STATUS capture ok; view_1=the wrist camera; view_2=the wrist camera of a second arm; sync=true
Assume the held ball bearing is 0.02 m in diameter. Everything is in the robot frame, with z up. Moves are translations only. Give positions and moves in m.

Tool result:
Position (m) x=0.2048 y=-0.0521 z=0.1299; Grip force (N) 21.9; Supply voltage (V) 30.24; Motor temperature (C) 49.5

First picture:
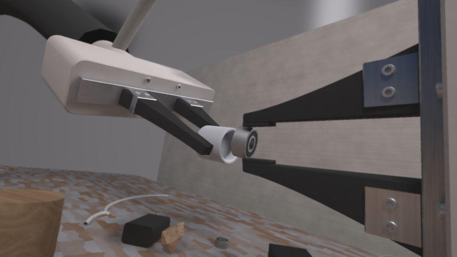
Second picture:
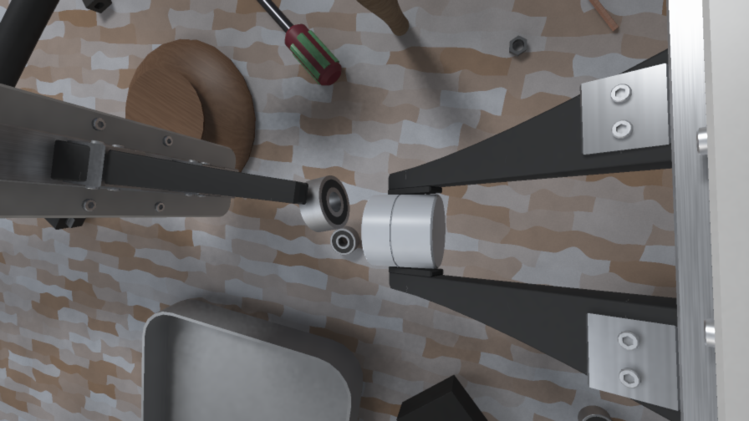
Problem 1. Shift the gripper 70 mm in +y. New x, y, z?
x=0.2048 y=0.0179 z=0.1299
